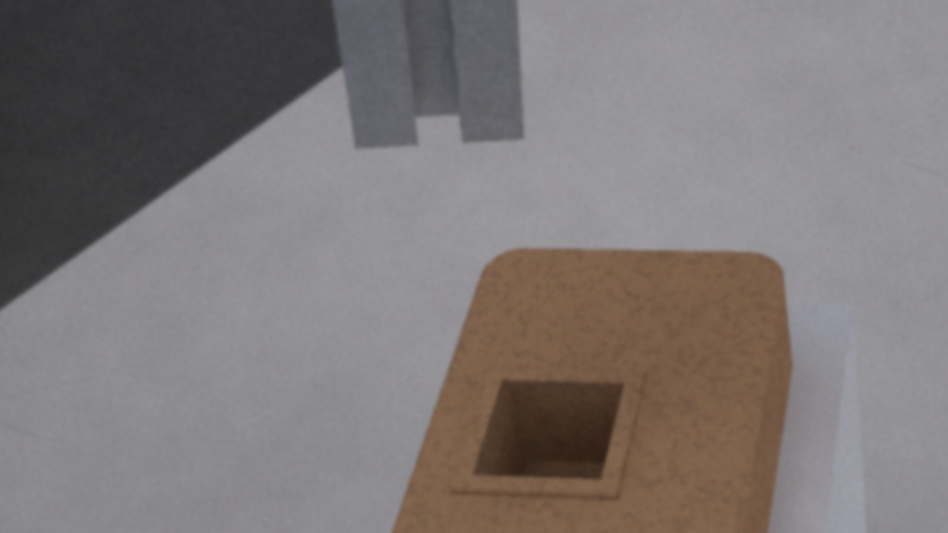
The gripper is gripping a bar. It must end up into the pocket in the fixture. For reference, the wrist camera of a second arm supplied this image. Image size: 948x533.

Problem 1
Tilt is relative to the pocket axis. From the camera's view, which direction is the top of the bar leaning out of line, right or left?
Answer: Right
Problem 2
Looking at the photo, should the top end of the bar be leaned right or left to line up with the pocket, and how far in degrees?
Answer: Left, 9°
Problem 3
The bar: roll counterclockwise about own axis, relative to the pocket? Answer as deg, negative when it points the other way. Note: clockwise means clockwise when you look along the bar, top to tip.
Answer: 19
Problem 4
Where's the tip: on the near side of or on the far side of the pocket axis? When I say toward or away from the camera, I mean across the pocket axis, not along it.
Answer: Near side
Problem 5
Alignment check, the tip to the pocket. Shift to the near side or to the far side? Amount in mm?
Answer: Far side, 2 mm
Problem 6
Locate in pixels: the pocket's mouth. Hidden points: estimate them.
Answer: (550, 428)
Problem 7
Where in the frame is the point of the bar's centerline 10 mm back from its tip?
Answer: (427, 23)
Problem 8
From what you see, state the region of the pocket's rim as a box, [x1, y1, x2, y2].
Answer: [472, 379, 624, 479]
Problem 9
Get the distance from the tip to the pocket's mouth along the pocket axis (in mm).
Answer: 64 mm
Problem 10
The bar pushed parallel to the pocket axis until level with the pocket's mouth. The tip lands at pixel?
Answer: (538, 438)
